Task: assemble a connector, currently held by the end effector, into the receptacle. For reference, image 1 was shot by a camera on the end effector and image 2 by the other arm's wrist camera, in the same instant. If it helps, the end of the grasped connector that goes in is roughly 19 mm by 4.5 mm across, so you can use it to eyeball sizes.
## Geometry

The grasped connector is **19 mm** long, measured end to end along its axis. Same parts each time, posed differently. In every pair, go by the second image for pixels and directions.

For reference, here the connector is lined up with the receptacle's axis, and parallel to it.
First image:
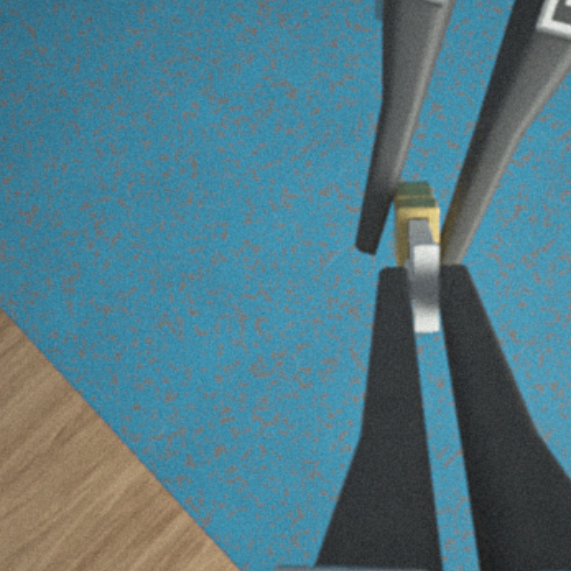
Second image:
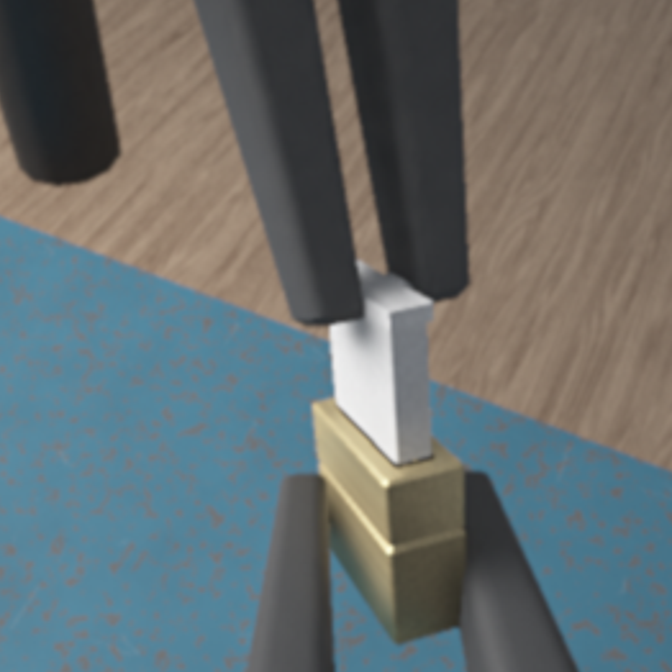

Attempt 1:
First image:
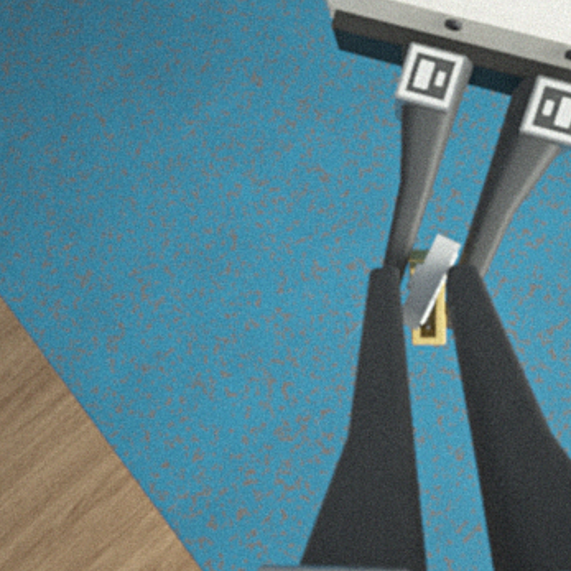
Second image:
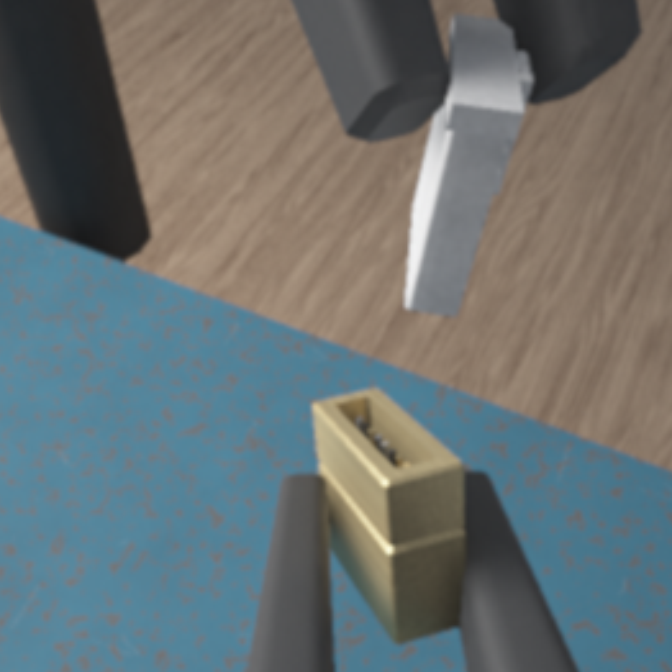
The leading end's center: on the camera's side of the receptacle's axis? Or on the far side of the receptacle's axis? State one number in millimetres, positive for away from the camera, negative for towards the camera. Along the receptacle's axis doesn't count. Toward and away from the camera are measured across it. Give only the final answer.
-13
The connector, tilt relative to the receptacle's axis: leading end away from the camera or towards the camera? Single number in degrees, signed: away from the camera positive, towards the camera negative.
16
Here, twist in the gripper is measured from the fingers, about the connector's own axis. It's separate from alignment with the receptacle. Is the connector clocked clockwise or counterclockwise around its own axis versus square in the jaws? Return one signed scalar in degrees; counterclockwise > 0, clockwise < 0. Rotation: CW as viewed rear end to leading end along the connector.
-29
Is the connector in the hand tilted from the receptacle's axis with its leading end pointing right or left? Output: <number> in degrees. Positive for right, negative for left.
-13

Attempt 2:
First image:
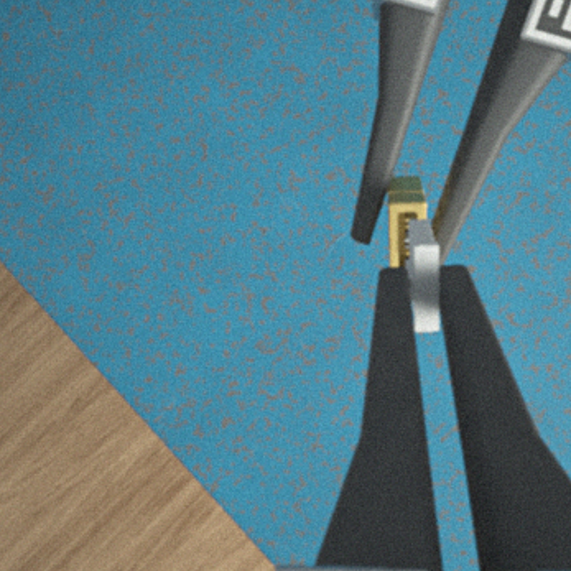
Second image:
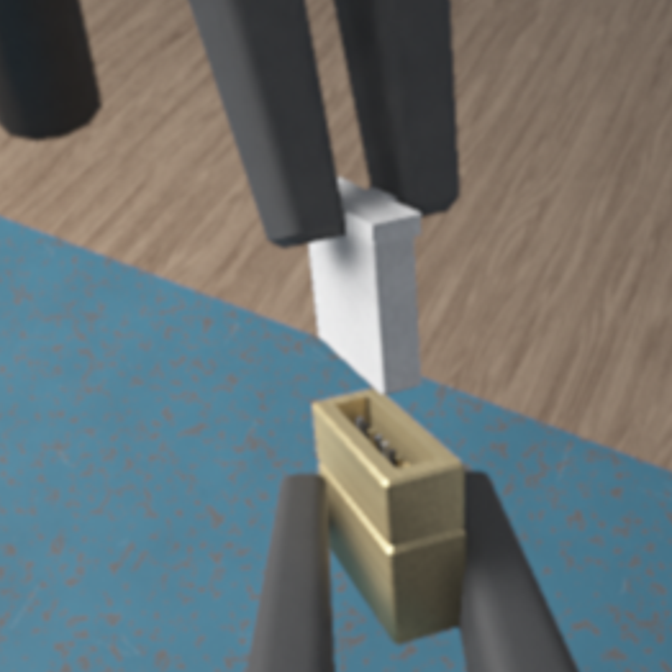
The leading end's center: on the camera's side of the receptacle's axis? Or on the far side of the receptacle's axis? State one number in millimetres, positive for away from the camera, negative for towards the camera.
-3
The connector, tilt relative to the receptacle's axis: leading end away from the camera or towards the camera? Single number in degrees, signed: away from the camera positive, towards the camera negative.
3
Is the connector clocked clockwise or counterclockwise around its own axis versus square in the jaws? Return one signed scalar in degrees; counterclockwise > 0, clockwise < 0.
0
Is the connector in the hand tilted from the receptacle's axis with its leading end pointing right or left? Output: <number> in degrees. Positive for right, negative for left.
1

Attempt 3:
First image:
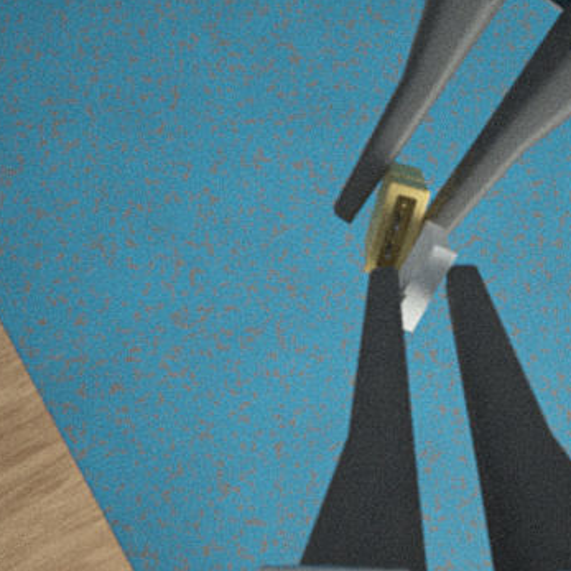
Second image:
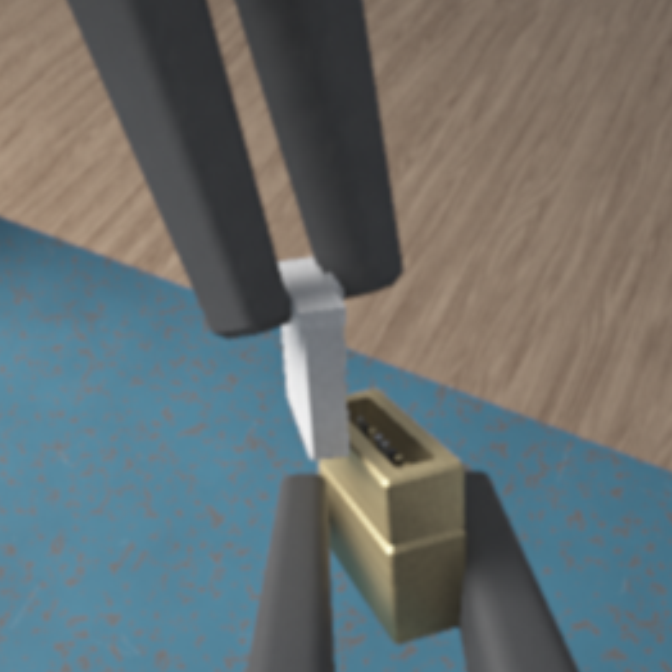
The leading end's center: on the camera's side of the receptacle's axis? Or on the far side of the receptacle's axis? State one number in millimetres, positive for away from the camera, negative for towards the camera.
2
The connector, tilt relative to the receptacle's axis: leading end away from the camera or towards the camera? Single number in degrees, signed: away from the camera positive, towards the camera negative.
0
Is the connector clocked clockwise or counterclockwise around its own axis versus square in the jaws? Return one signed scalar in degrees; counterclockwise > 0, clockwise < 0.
-28
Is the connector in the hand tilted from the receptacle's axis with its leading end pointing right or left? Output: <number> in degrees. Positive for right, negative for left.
-1

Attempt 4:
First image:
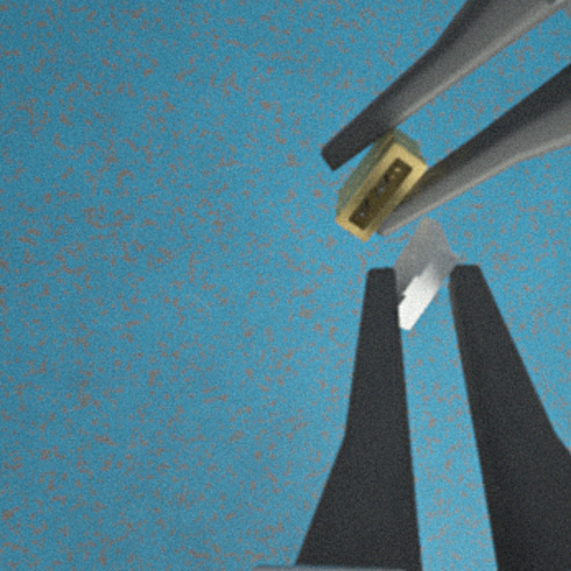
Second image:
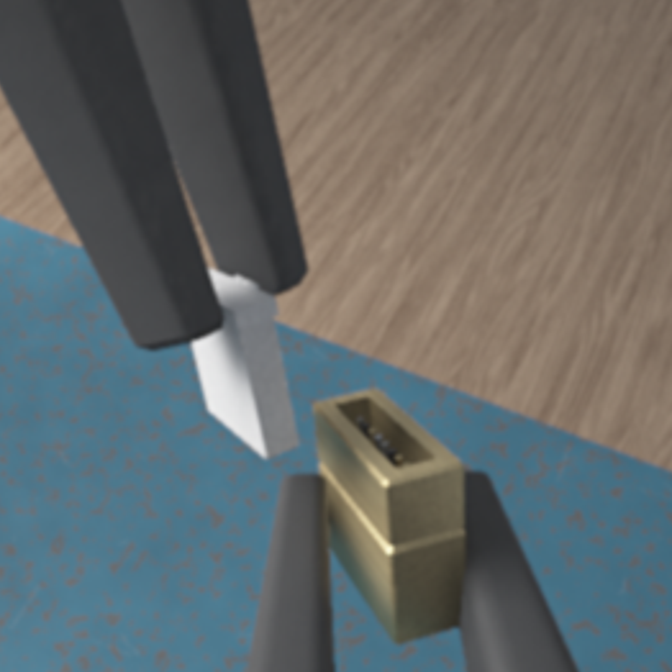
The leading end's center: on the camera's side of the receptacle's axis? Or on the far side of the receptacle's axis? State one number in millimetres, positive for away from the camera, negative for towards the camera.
2
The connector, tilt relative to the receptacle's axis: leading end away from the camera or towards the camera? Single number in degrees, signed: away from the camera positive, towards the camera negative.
-1
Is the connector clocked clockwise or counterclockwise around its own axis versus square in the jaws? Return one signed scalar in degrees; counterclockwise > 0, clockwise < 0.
-31
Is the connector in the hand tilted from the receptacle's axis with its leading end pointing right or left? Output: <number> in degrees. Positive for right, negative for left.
4

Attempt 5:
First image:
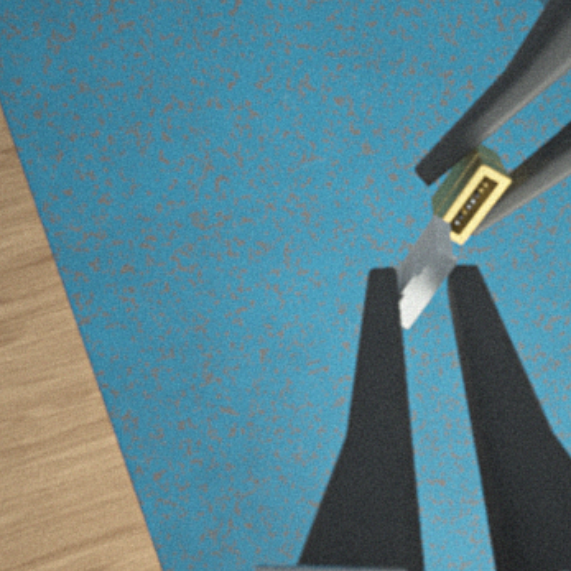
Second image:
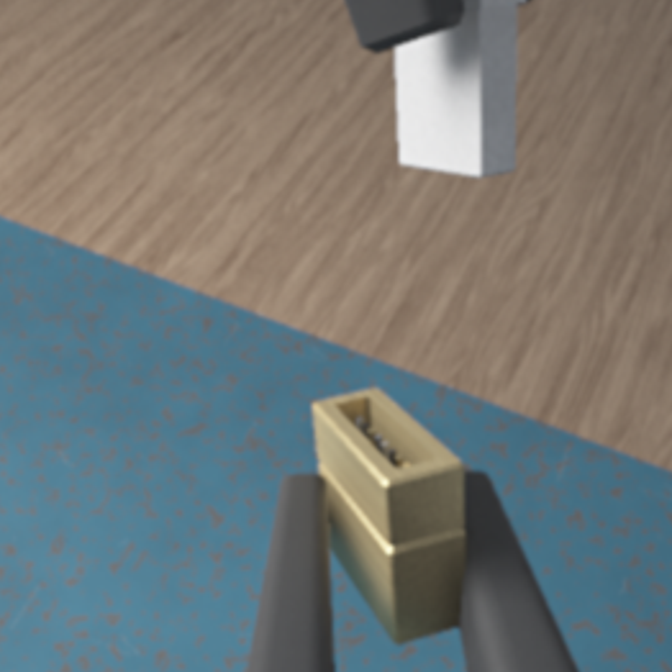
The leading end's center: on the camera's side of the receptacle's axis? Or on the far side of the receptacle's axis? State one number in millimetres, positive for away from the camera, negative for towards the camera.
12
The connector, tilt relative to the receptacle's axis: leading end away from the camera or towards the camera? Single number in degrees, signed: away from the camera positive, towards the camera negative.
-2
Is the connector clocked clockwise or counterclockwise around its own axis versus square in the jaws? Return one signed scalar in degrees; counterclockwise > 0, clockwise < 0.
-30
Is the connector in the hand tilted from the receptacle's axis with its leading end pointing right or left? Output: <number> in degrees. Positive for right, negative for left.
0
